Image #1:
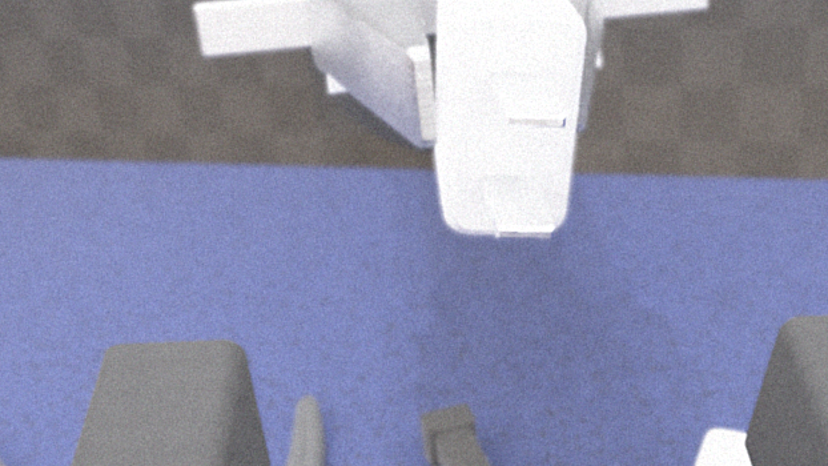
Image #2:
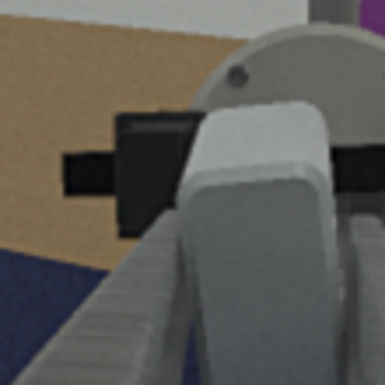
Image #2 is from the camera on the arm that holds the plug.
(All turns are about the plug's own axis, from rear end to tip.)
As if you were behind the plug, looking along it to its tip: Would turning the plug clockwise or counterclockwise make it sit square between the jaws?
clockwise
